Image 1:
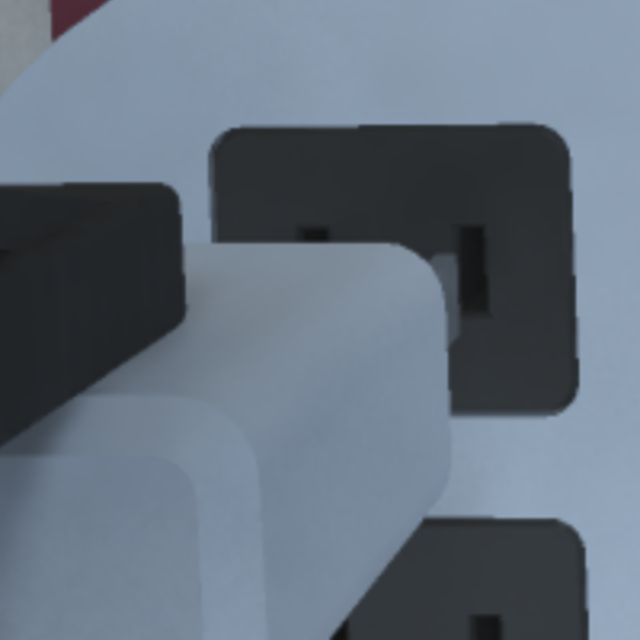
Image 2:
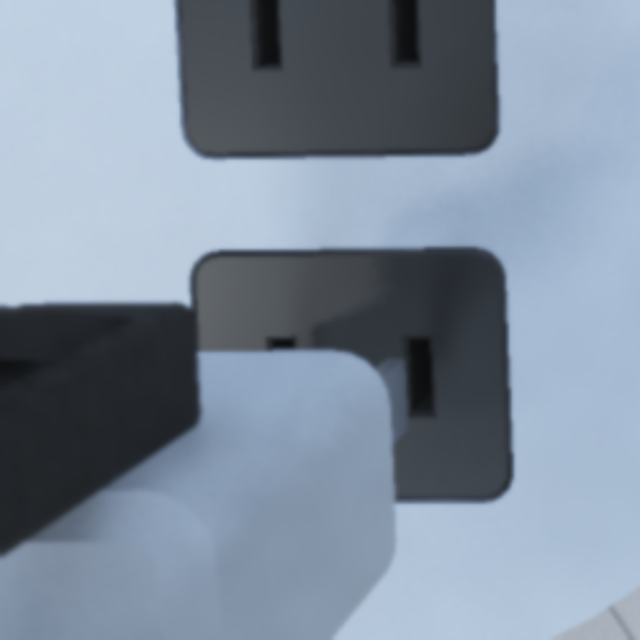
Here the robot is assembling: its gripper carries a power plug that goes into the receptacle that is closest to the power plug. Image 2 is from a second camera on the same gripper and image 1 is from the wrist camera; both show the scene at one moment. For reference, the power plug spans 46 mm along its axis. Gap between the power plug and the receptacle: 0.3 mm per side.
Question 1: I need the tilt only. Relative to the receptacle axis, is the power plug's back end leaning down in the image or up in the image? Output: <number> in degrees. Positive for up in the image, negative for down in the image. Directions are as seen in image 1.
0.4

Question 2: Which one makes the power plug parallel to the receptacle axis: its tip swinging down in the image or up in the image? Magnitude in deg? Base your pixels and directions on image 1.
Up, 0.4°

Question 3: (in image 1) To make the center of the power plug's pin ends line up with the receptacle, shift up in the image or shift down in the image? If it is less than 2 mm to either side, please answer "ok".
ok

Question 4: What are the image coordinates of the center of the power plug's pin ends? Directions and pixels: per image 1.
[368, 293]

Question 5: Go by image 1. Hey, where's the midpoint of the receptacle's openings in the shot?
[392, 272]

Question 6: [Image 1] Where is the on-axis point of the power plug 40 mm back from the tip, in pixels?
[56, 545]

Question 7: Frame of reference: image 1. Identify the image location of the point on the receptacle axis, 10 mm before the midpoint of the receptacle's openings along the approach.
[340, 315]

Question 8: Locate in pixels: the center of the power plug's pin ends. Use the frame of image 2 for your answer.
[328, 392]

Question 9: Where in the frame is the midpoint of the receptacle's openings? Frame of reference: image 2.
[351, 376]

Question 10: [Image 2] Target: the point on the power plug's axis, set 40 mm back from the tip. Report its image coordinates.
[42, 619]

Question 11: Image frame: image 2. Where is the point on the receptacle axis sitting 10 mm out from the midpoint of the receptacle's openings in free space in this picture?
[302, 414]

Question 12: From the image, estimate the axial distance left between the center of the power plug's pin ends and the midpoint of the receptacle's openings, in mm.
4.9 mm

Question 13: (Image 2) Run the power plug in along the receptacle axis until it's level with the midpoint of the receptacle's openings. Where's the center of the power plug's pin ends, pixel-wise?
[350, 375]

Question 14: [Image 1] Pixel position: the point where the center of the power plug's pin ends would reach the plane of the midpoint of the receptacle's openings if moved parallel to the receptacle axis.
[393, 273]
